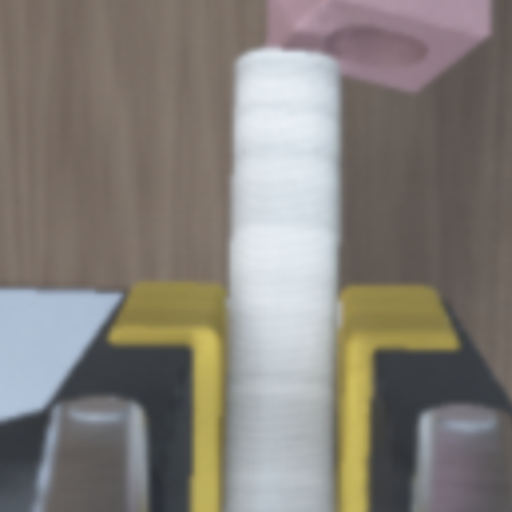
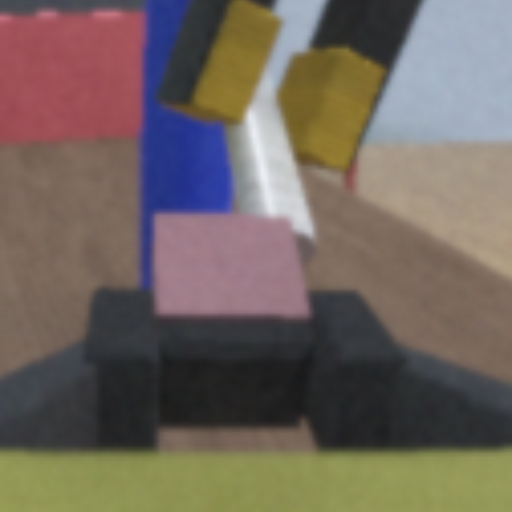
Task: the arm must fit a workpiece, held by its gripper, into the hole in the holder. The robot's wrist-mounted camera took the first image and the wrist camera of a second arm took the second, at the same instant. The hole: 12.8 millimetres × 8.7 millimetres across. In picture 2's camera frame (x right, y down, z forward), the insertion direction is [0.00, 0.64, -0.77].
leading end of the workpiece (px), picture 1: (288,67)
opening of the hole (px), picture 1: (375,47)
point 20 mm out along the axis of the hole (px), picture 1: (372,205)
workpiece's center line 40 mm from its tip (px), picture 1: (281,403)
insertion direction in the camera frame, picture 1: [0.05, -0.95, 0.30]
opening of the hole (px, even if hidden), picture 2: (219,255)
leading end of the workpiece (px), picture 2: (281,247)
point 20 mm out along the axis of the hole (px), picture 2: (211,185)
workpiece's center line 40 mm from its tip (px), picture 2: (253,125)
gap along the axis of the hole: 4 mm
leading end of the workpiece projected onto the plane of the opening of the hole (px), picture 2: (284,264)
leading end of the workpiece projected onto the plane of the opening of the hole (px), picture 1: (289,33)
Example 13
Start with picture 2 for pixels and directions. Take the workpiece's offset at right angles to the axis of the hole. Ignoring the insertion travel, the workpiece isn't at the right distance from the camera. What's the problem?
It's too far from the camera.
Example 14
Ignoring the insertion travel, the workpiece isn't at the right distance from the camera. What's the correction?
Bring it closer to the camera.
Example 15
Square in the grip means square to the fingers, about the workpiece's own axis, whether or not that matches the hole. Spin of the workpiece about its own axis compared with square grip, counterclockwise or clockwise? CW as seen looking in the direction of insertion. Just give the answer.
clockwise
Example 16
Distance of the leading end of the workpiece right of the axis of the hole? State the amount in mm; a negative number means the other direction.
10
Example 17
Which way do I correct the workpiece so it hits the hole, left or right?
left
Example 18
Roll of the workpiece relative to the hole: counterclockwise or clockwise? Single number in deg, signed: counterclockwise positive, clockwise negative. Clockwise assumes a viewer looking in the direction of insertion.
16
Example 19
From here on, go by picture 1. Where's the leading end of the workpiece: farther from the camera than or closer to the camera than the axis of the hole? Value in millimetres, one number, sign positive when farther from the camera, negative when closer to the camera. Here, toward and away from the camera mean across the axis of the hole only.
-3
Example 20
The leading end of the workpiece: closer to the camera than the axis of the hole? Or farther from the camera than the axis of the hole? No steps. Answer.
closer
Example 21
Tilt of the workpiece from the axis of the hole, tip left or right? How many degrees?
left, 1°
